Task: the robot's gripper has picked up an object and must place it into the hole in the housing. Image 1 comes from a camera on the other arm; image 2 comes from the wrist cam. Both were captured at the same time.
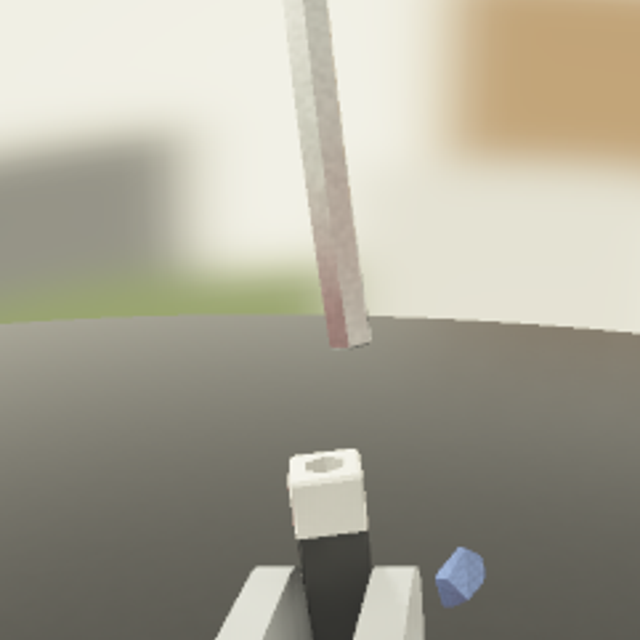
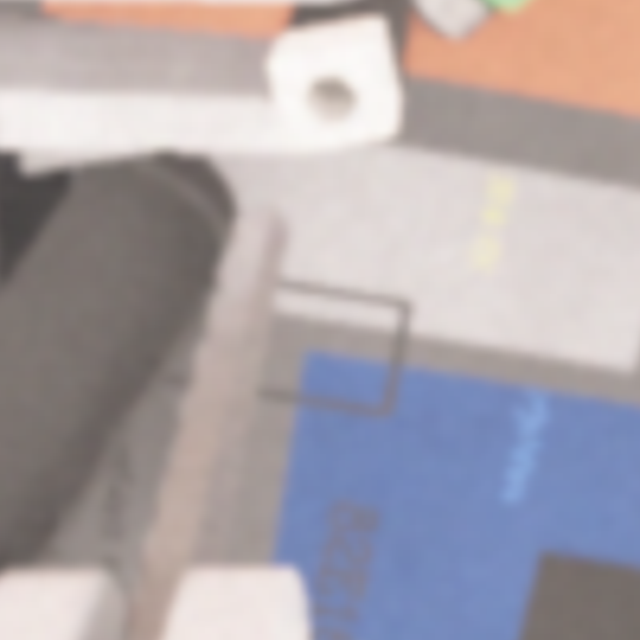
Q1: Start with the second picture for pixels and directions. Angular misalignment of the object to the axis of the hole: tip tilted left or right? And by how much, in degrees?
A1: 1° left
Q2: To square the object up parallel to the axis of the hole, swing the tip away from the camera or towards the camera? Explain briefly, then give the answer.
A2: If it were straight, the object would be seen about 26° from end-on
It's seen about 21° from end-on
Its tail end leans 26 - 21 = 5° towards the camera, so its tip points away from the camera
So: towards
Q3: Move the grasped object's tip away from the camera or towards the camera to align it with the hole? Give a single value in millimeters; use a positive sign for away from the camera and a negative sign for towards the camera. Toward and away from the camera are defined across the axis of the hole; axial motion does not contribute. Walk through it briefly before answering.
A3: The second picture: tip at (261, 229), hole at (331, 99)
The first picture: tip at (351, 345), hole at (324, 464)
Let g be the gap along the axis, d the offset away from the second picture's camera, and s the offset to the right in the second picture
s ≈ -2.2 mm
In the second picture it looks 9.5 mm out along the axis: 0.38 g + 0.92 d + 0.02 s = 9.5
In the first picture it looks 10.2 mm out along the axis: 0.93 g - 0.17 d + 0.32 s = 10.2
Solving: g = 12.7 mm, d = 5.1 mm
So: -5.1
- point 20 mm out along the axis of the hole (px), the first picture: (303, 261)
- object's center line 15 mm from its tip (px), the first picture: (326, 177)
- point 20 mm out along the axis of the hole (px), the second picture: (300, 218)
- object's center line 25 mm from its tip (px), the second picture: (221, 390)
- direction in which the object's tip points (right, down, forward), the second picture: [-0.05, -0.56, 0.82]
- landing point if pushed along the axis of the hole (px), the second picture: (283, 155)
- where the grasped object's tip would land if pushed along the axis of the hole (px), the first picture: (363, 476)
